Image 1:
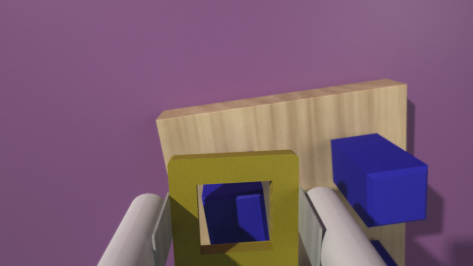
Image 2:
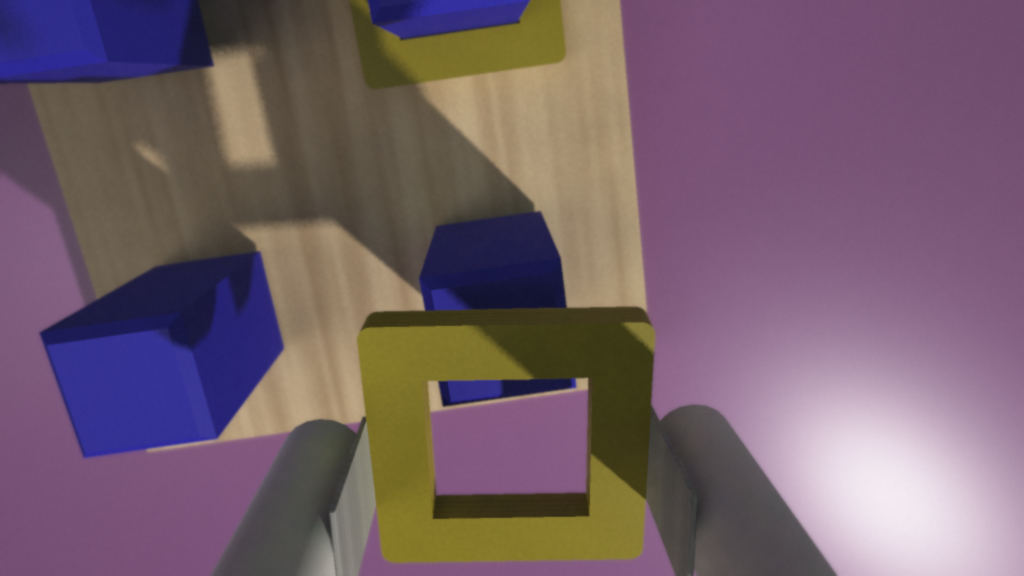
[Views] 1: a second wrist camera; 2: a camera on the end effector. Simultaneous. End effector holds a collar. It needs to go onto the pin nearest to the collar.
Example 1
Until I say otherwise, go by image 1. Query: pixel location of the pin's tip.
[236, 222]
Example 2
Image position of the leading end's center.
[234, 210]
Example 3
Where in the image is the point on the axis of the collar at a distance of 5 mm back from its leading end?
[235, 216]
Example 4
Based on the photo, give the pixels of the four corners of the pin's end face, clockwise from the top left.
[206, 203], [259, 196], [265, 241], [215, 248]
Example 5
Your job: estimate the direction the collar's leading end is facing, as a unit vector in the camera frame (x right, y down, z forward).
[-0.08, -0.20, 0.98]
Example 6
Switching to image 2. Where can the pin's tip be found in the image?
[500, 338]
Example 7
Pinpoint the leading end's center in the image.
[509, 429]
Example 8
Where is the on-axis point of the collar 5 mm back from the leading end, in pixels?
[509, 446]
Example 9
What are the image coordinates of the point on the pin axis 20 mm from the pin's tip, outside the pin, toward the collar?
[503, 384]
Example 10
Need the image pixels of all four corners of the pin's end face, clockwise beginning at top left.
[431, 290], [552, 273], [566, 384], [450, 400]
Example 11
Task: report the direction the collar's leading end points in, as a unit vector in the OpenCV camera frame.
[0.00, -0.37, 0.93]
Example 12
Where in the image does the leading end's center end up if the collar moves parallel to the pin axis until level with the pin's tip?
[507, 400]
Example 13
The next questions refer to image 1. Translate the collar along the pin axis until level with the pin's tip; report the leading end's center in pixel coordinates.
[233, 196]
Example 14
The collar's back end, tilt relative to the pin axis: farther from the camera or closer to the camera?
closer
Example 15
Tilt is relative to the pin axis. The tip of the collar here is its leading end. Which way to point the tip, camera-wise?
Toward the camera.
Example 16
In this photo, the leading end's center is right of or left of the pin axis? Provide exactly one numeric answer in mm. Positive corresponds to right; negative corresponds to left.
-0.5
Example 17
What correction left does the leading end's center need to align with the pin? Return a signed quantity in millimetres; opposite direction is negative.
-0.5
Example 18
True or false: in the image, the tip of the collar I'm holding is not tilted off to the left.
False
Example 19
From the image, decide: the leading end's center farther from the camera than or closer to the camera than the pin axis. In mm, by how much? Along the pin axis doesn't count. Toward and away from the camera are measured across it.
closer, 12.3 mm
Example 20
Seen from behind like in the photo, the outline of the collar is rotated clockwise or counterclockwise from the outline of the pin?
clockwise
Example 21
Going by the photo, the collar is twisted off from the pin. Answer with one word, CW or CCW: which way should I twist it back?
CCW
